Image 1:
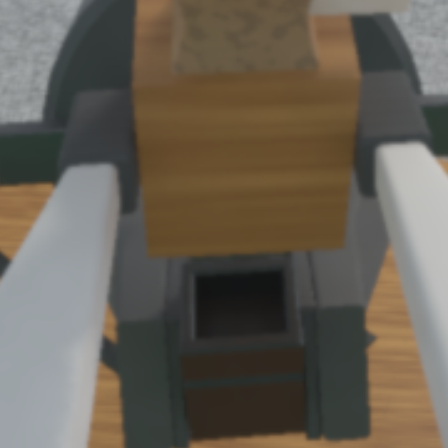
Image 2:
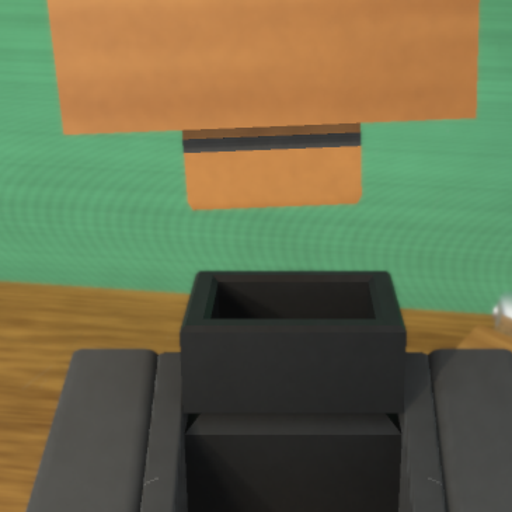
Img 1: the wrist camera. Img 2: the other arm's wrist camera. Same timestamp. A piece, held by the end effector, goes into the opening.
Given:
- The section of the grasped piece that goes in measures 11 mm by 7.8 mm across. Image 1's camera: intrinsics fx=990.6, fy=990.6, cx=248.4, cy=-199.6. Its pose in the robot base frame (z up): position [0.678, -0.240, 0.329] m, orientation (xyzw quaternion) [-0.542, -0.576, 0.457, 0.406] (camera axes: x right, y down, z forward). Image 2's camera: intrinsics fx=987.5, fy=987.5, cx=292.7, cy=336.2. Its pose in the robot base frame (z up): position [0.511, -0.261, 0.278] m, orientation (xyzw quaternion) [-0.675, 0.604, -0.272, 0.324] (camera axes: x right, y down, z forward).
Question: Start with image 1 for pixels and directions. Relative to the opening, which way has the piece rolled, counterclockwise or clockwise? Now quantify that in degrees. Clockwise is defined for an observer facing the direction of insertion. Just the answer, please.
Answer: 0°
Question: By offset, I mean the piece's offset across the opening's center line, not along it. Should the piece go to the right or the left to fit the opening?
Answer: It should go to the left.
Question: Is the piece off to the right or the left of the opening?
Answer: It's off to the right.
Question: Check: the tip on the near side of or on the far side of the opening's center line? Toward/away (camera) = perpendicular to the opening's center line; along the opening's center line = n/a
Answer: far side
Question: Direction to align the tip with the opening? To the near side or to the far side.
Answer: near side
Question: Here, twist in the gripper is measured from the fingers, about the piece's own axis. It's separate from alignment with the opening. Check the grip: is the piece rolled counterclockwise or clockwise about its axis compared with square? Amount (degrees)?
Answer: 0°
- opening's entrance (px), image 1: (239, 301)
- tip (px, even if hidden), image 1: (243, 226)
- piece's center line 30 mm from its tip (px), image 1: (243, 69)
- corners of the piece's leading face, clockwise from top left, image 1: (203, 203), (280, 199), (285, 250), (204, 254)
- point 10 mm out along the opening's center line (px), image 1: (235, 255)
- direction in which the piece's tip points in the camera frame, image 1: [0.00, 0.83, 0.55]
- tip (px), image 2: (276, 193)
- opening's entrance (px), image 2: (293, 295)
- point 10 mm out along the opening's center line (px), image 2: (293, 163)
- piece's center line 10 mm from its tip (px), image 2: (268, 38)
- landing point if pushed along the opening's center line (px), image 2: (276, 319)
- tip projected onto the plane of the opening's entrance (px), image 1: (246, 267)
